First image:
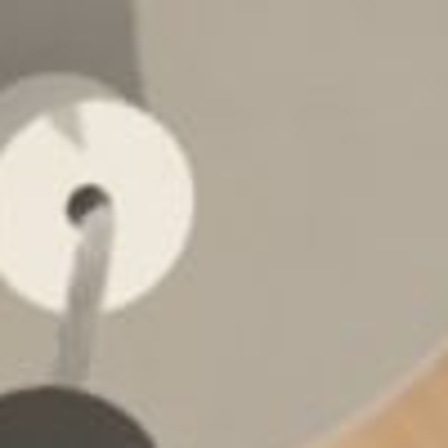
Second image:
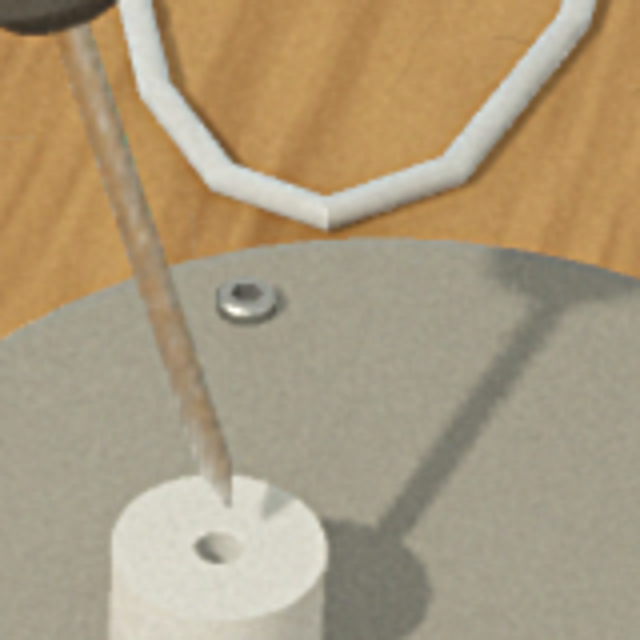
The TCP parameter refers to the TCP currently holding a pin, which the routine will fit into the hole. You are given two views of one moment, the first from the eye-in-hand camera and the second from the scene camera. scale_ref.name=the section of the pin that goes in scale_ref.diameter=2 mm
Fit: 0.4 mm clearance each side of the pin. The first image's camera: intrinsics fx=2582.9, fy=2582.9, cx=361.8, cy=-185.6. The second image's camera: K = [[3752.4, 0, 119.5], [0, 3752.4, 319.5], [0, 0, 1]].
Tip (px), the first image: (102, 207)
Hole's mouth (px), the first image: (89, 207)
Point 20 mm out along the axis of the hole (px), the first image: (188, 295)
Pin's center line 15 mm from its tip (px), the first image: (82, 315)
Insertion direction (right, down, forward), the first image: [-0.35, -0.08, 0.93]
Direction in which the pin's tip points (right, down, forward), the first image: [-0.03, -0.22, 0.98]
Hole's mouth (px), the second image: (218, 546)
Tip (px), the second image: (228, 507)
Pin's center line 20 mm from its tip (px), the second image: (131, 209)
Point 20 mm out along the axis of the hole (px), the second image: (228, 276)
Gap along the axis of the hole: 2.7 mm
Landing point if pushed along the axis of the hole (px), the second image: (227, 542)
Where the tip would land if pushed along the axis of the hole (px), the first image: (90, 197)
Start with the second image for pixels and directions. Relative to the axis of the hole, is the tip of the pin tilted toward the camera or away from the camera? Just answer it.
Toward
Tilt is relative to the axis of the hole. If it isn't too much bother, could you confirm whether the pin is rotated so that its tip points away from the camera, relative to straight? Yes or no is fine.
No
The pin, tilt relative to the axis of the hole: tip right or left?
Right
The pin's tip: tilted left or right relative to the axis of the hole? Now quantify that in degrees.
17° right
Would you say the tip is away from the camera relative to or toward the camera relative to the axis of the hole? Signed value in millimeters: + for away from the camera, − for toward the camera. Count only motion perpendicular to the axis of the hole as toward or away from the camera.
+0.3
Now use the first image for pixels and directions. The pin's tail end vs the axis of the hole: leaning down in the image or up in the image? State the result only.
Down
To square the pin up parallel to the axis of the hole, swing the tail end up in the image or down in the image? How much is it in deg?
8° up
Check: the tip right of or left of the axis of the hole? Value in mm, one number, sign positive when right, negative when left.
0.0
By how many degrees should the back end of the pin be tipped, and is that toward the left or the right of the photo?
18°, toward the right.
